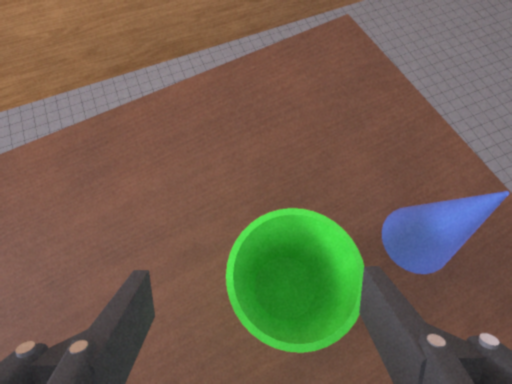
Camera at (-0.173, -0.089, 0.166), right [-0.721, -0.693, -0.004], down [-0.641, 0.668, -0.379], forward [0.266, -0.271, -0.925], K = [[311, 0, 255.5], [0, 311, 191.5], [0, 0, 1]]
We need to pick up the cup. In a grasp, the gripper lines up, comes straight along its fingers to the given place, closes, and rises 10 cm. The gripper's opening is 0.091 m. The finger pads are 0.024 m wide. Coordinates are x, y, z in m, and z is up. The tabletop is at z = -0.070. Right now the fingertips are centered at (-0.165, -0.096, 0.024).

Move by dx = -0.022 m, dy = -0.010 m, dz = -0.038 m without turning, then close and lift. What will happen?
It's held firmly, and lifts cleanly.

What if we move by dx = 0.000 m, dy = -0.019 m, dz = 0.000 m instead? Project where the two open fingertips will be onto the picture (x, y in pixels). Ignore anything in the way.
(184, 262) and (386, 259)

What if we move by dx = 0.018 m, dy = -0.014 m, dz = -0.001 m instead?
(151, 242) and (346, 239)

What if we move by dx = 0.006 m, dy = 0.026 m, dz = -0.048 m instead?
(136, 327) and (298, 324)
